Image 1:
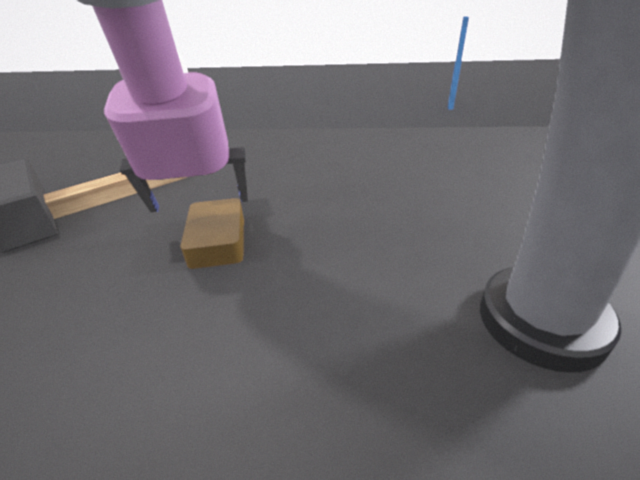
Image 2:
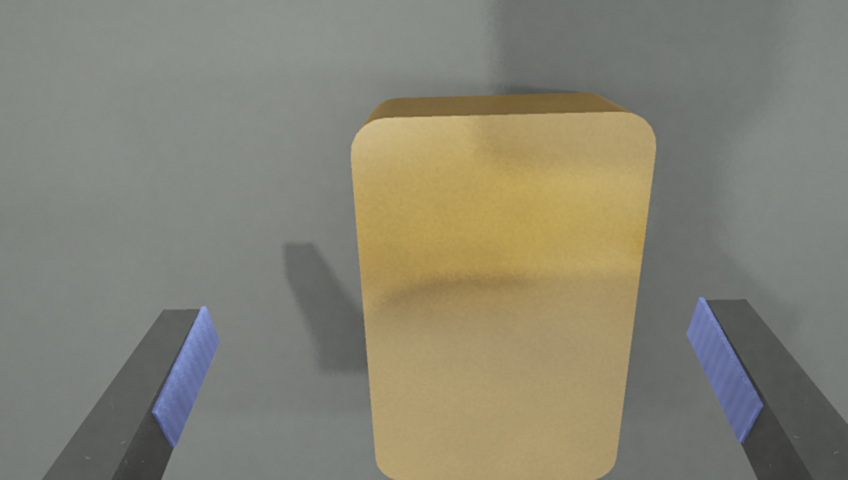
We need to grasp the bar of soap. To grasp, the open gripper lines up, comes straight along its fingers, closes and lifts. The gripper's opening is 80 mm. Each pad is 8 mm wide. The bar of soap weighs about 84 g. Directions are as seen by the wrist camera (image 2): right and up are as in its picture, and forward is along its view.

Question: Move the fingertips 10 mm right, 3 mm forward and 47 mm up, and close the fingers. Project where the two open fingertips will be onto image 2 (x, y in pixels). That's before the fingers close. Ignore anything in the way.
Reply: [277, 52] and [744, 34]

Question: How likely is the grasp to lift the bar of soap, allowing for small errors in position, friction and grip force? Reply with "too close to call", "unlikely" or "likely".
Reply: unlikely

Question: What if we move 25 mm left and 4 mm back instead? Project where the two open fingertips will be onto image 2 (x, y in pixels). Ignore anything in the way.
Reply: [53, 327] and [548, 319]
